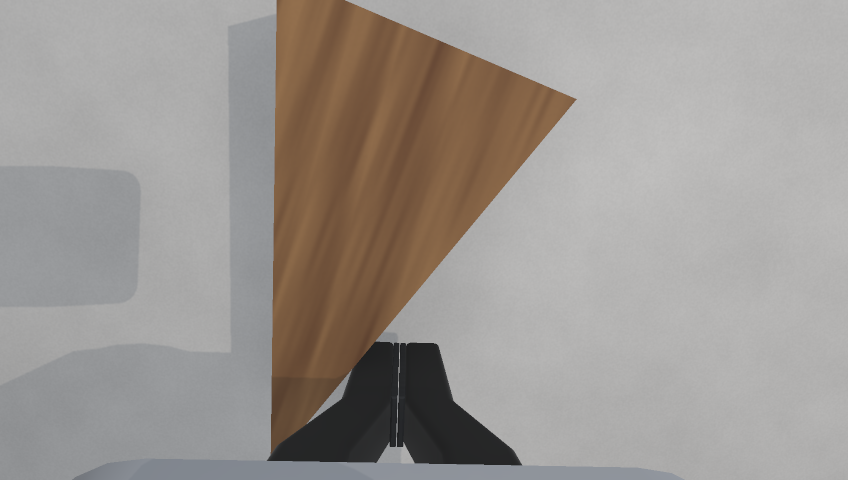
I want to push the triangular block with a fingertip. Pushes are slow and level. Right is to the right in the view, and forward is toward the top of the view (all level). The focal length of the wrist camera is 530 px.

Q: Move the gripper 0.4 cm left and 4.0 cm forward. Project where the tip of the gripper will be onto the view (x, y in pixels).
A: [380, 224]

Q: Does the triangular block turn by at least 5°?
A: Yes

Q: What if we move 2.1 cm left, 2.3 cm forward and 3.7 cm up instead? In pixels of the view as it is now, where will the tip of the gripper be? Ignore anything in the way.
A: [288, 348]
